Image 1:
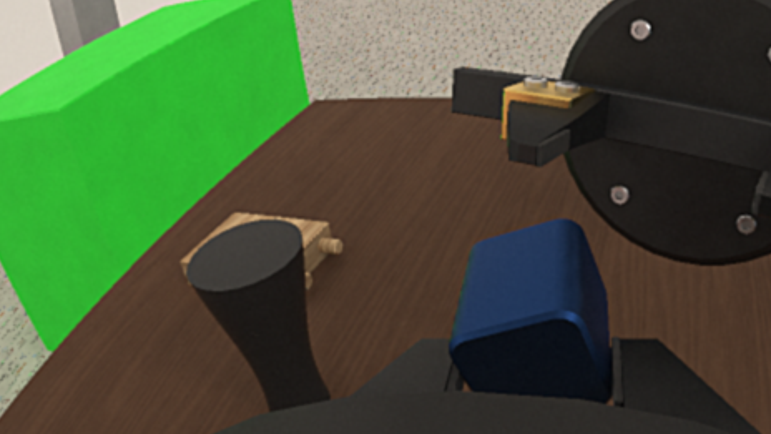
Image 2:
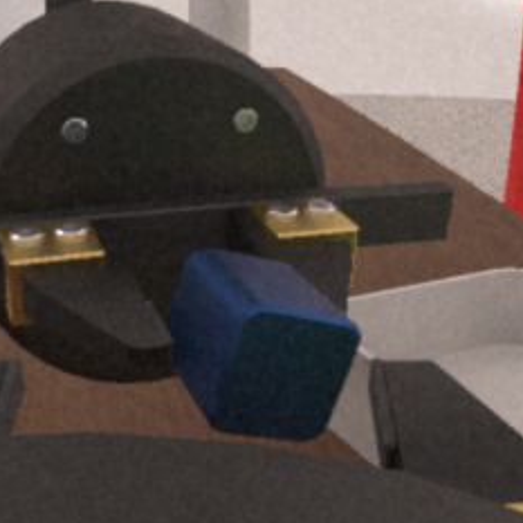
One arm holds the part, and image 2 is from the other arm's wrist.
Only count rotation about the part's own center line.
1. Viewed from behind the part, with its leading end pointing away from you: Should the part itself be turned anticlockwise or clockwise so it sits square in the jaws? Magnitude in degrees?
clockwise, 17 deg

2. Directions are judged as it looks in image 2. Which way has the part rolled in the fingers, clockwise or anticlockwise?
clockwise
